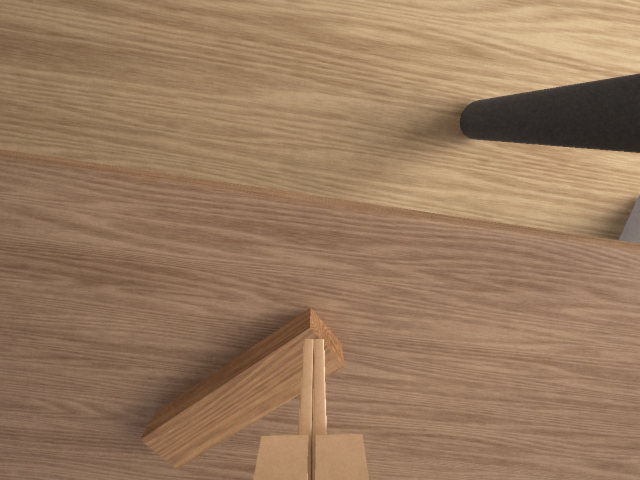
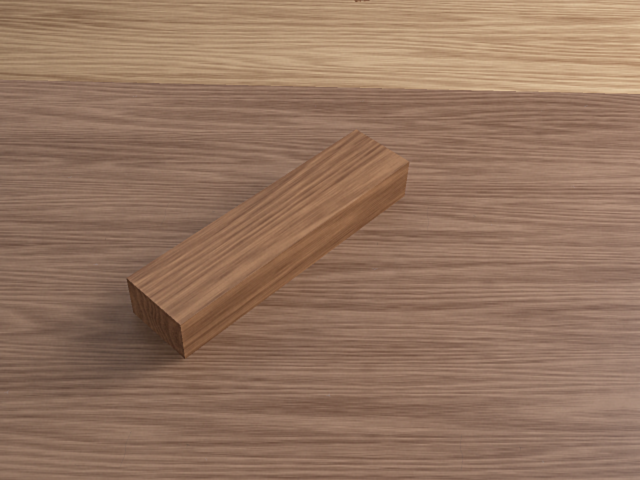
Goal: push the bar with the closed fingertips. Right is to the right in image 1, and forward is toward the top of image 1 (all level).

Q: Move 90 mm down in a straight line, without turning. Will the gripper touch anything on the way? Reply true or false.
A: false
